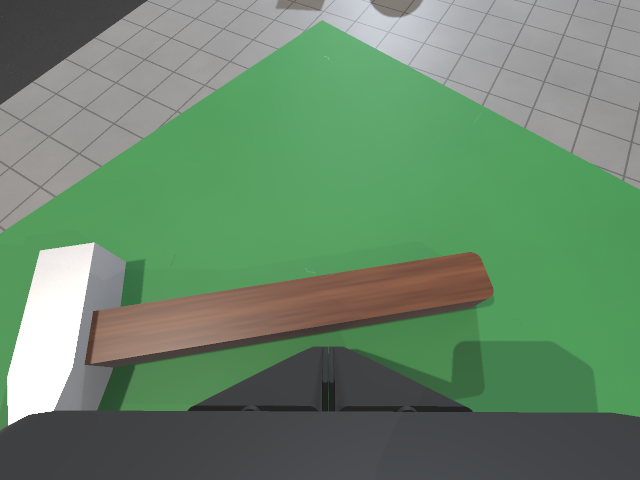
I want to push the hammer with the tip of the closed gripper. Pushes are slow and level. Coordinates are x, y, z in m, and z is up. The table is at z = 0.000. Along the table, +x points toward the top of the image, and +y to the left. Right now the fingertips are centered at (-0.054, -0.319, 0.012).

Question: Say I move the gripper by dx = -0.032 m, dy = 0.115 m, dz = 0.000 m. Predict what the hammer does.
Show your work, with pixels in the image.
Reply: The push goes from (328, 359) to (13, 455).
In the image, it goes mostly left.
The center of mass is at (96, 332).
The push's line passes below the center of mass.
Pushing left, below the center of mass, turns it clockwise.
Answer: It slides, and turns clockwise by about 25° (seen from above).

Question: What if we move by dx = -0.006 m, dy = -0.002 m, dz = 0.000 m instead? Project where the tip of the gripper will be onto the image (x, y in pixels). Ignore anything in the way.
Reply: (334, 374)

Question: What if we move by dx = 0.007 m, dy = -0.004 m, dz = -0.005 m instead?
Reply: (338, 343)
